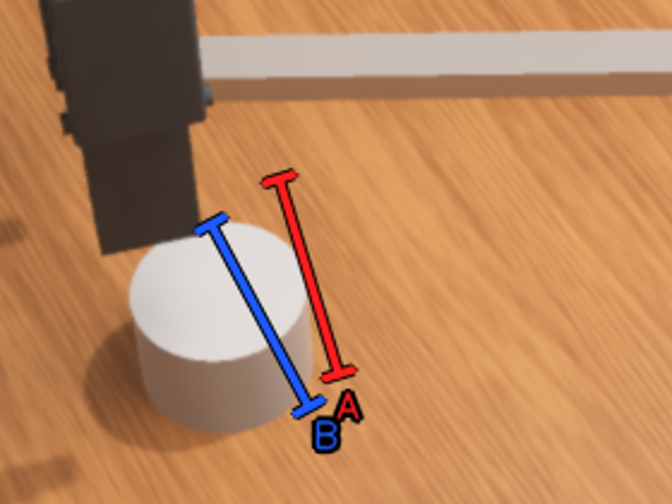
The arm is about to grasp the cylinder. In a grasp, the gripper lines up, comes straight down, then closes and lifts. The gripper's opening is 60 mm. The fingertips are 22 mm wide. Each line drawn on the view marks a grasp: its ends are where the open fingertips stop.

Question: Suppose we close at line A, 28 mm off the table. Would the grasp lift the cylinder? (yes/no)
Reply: no
